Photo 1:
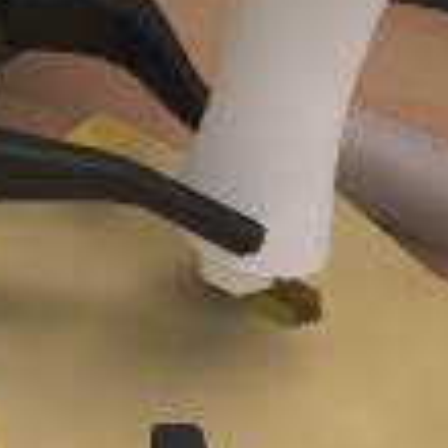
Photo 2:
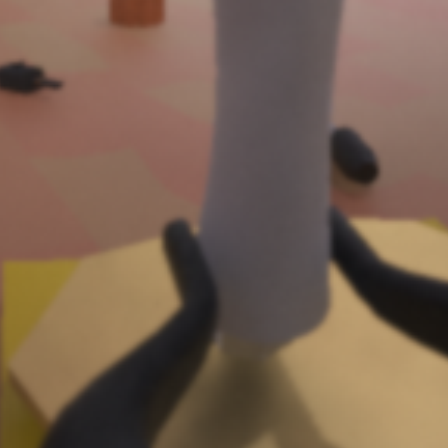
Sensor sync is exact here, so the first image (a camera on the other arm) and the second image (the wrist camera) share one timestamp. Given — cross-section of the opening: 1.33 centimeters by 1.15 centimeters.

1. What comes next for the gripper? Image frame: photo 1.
Shift the held piece 8.2 mm to the right. Then push it straight in.
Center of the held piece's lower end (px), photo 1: (235, 271)
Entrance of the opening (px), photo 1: (283, 299)
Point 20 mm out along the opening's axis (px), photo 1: (316, 197)
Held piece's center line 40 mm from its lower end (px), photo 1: (292, 47)
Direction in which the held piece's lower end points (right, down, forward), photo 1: [-0.11, 0.79, 0.60]
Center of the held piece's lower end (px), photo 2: (251, 337)
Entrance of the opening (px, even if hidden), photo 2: (222, 323)
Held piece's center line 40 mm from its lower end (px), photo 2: (274, 76)
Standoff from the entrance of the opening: 2.4 mm
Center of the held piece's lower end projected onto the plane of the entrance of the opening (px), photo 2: (249, 350)
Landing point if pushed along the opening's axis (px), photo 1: (232, 282)

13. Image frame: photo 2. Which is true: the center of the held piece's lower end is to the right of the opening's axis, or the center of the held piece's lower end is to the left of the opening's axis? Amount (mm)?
Right, 4.4 mm

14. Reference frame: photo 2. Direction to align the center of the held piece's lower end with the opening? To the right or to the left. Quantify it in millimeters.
Left, 4.4 mm
